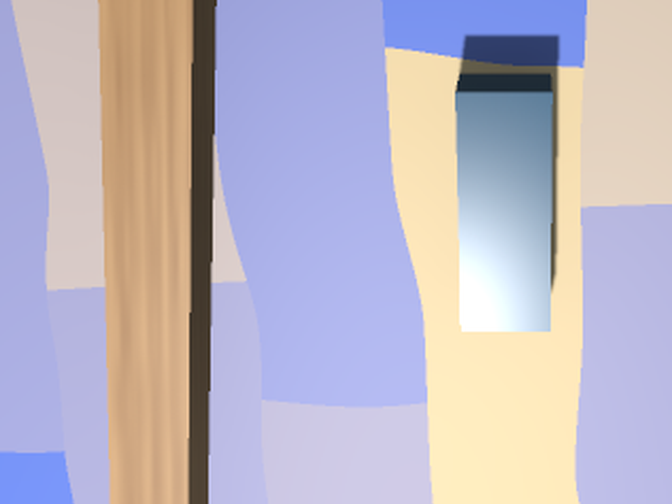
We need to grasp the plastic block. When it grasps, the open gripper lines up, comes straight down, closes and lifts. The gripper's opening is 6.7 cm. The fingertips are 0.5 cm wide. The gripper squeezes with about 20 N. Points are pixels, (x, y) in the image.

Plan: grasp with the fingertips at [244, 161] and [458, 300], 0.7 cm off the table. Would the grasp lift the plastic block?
No.
